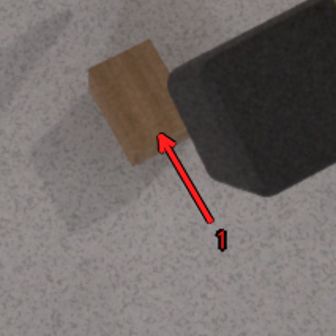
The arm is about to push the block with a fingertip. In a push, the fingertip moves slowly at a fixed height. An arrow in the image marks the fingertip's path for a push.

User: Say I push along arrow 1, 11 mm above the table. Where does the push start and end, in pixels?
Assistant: From (210, 220) to (161, 136)

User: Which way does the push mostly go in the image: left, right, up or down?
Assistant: up

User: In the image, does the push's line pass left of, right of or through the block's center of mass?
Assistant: Through it

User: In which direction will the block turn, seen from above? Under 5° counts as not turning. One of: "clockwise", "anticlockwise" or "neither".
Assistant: neither
